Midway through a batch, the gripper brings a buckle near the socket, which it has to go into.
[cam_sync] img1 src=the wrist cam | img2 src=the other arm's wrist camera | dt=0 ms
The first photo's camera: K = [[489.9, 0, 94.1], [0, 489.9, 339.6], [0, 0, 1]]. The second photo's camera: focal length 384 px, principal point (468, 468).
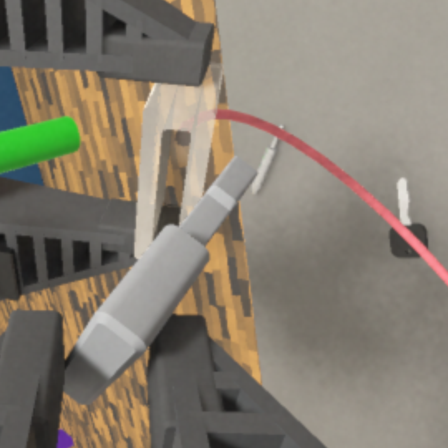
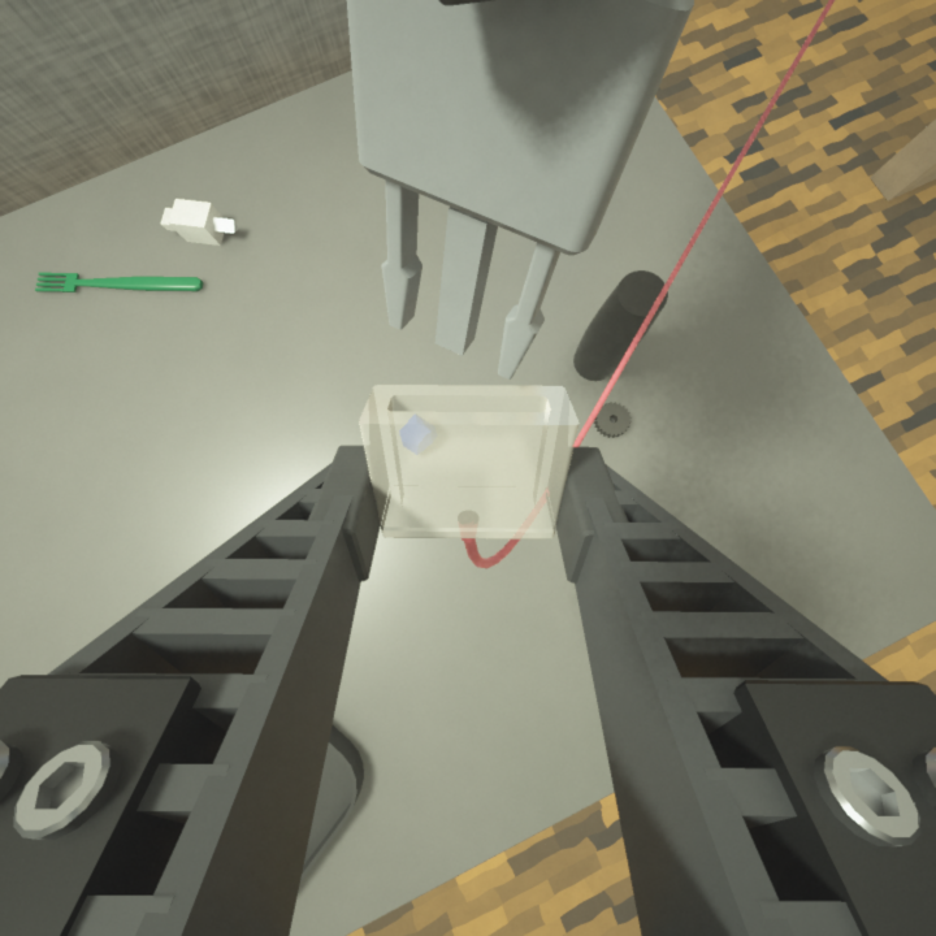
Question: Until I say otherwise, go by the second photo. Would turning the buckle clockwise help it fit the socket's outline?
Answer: No.
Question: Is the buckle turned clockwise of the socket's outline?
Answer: Yes.
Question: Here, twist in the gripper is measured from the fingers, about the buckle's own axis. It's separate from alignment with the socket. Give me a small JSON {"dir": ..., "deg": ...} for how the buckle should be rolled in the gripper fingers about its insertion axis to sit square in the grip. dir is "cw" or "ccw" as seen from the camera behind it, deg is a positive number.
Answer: {"dir": "ccw", "deg": 19}
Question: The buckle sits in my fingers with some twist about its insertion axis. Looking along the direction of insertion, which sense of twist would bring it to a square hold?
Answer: Counterclockwise
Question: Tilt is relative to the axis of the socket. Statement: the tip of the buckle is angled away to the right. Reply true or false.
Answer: false
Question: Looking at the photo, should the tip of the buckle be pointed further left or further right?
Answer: It should be pointed further right.
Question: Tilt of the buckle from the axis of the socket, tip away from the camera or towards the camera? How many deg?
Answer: Away, 20°
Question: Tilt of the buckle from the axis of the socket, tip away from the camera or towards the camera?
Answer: Away
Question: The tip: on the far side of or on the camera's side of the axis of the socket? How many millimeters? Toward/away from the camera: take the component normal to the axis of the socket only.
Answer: Far side, 8.9 mm
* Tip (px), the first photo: (213, 206)
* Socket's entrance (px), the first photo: (169, 195)
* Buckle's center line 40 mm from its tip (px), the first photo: (96, 361)
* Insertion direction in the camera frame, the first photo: [0.23, -0.71, 0.67]
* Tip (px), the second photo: (454, 343)
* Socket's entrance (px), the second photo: (469, 403)
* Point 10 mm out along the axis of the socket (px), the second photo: (469, 343)
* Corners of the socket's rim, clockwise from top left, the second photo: (391, 394), (546, 395), (551, 412), (386, 411)
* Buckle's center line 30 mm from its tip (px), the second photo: (489, 120)
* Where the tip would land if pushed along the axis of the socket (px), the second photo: (455, 379)
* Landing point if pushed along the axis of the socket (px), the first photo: (216, 188)
